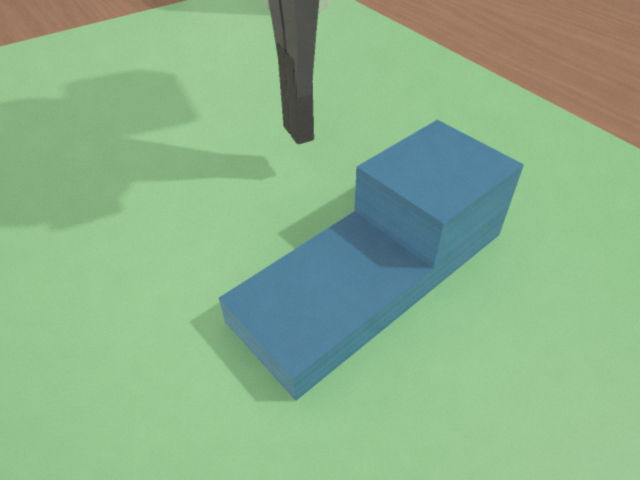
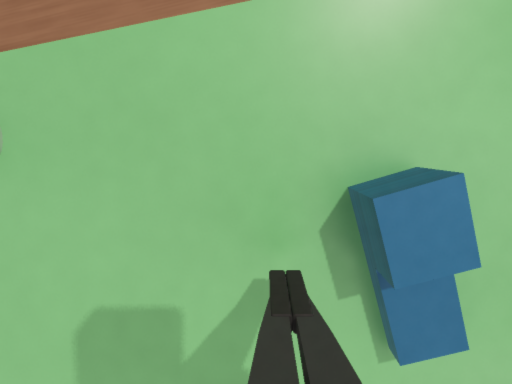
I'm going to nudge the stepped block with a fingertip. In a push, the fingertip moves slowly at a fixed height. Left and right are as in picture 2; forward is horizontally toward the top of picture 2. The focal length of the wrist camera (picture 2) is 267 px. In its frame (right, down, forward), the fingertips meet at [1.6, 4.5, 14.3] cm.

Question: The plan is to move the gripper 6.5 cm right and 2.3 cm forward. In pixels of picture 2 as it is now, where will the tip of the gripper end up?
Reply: [414, 237]

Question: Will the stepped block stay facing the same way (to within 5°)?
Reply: No
